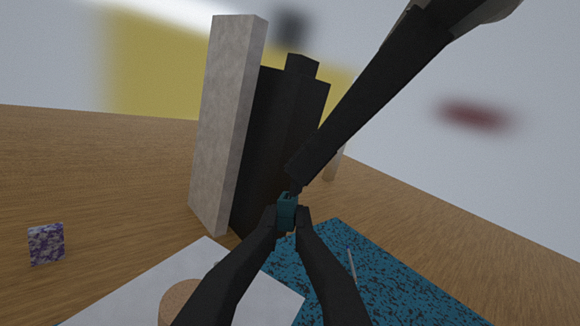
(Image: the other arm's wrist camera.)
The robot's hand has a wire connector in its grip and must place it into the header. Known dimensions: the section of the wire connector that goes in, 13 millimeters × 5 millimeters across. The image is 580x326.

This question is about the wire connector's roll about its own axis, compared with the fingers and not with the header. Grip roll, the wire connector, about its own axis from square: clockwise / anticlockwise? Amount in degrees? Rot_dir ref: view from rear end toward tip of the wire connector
Clockwise, 14°

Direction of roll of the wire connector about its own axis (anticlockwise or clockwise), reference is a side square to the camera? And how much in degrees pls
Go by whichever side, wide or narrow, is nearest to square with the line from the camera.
Clockwise, 19°

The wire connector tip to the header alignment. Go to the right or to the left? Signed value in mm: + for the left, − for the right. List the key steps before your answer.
Tip at [295, 193], header at [288, 195]
Gap along the axis ≈ 3.6 mm
Pushed straight in, it lands at [295, 198]
Its miss has a component of 6.8 px to the right
Scale that way ≈ 1.39 px/mm
Offset = 6.8 / 1.39 = 4.9 mm
=> 4.9

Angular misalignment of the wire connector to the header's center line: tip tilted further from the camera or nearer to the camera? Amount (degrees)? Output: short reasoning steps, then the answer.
If it were straight, the wire connector would be seen about 70° from end-on
It's seen about 68° from end-on
Its rear end leans 70 - 68 = 2° nearer to the camera, so its tip points further from the camera
=> Further, 2°

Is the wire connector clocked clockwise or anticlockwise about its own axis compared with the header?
Clockwise

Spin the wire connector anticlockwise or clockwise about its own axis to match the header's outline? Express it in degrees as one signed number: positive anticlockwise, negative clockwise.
14

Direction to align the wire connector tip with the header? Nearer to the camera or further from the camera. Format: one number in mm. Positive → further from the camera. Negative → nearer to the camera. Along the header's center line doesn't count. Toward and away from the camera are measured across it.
5.2

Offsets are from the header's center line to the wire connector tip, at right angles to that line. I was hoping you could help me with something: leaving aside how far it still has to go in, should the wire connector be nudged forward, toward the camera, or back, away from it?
back

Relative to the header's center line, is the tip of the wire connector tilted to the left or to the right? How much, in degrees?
Left, 11°

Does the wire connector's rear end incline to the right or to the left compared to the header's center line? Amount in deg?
Right, 11°

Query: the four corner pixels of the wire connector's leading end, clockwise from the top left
[288, 195], [295, 190], [301, 192], [294, 197]

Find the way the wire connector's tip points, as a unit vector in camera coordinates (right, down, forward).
[-0.20, 0.95, 0.25]

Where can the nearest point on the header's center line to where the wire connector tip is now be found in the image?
[288, 191]
